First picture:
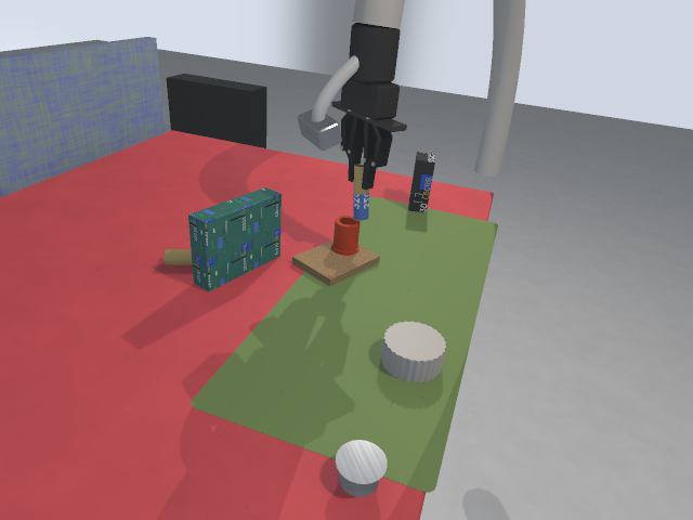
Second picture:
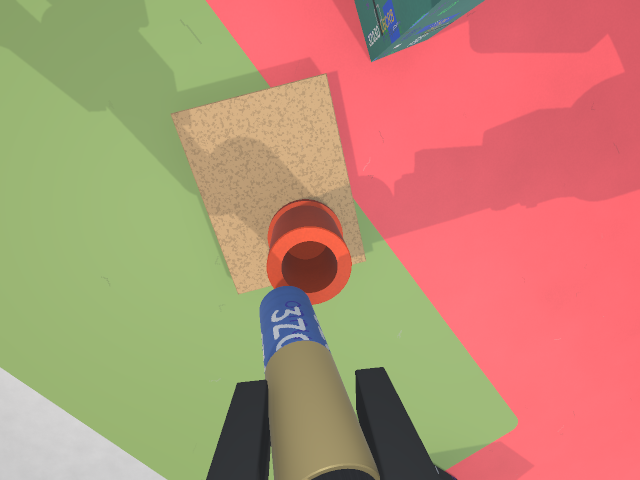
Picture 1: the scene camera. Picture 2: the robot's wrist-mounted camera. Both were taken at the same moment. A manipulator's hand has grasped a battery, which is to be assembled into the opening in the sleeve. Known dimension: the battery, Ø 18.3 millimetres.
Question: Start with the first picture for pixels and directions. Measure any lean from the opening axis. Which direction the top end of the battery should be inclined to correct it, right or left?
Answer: It should be inclined to the right.

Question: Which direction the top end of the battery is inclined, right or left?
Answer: It is inclined to the left.

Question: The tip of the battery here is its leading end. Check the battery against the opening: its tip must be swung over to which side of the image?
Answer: Left

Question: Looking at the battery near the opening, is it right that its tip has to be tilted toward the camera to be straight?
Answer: No

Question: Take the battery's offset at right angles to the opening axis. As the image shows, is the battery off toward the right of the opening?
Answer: Yes
